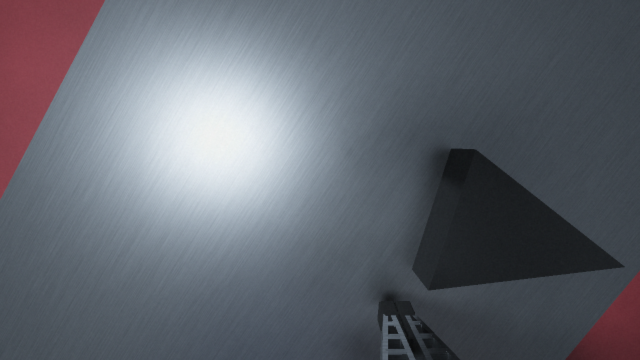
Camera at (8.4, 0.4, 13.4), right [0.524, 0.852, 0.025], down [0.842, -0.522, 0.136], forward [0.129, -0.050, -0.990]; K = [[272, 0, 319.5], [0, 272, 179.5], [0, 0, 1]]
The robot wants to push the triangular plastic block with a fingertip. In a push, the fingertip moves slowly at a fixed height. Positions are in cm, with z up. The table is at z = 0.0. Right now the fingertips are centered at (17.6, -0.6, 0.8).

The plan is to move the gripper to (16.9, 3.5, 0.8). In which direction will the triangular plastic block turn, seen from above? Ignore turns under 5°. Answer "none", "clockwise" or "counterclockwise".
clockwise

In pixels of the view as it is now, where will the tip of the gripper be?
(457, 258)
